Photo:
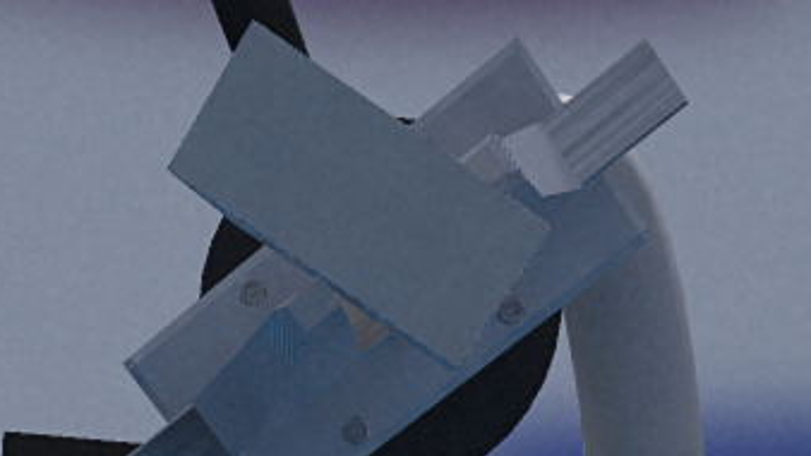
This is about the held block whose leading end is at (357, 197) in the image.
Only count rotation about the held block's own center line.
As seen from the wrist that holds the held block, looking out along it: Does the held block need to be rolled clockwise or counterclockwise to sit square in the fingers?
counterclockwise
